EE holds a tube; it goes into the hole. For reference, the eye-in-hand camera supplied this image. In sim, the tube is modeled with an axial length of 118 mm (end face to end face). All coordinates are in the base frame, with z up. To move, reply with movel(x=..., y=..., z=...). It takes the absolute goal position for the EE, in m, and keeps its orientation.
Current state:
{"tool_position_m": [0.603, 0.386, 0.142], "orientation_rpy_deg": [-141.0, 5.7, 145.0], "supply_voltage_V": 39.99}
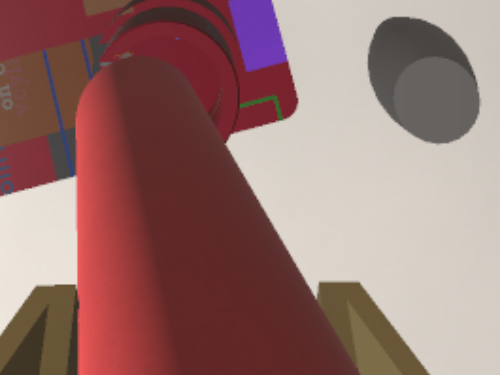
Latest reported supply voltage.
39.99 V

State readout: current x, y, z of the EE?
[0.603, 0.386, 0.142]

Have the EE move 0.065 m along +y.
movel(x=0.603, y=0.451, z=0.142)
